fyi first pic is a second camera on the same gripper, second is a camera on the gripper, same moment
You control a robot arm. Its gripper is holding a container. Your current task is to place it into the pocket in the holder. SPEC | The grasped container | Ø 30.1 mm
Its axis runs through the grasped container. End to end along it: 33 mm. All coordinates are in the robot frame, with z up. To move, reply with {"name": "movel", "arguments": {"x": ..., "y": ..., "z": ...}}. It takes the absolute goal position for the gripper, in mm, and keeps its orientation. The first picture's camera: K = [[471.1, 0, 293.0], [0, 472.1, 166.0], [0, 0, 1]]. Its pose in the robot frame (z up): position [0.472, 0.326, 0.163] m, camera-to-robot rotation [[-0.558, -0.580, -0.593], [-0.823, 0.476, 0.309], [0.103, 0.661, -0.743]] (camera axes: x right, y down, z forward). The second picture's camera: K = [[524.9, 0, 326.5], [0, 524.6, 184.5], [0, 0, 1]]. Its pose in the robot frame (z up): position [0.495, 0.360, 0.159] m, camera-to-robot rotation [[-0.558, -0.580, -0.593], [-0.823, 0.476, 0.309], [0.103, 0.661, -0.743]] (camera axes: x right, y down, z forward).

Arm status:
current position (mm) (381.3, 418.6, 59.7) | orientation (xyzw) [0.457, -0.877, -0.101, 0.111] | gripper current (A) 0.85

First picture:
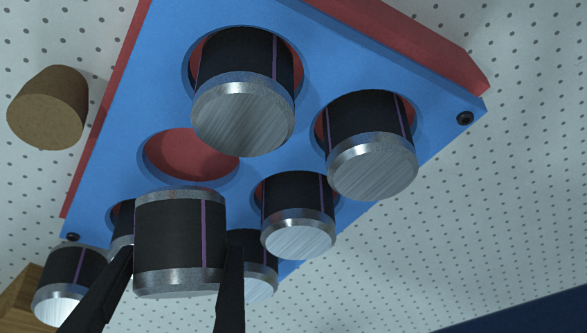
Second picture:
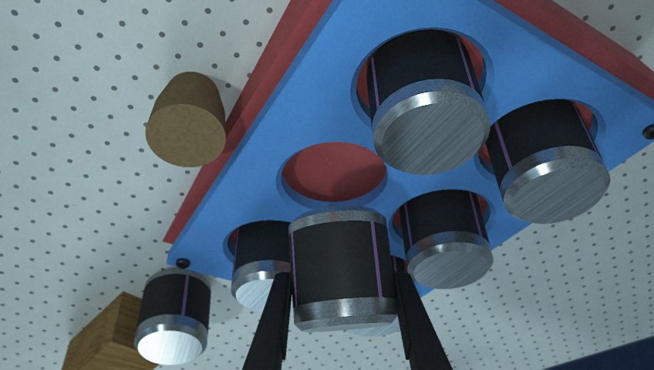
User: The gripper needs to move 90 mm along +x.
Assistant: {"name": "movel", "arguments": {"x": 471.3, "y": 418.6, "z": 59.7}}
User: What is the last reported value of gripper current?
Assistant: 0.85 A
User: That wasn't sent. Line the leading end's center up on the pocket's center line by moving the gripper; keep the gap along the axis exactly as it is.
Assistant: {"name": "movel", "arguments": {"x": 376.2, "y": 422.0, "z": 58.8}}
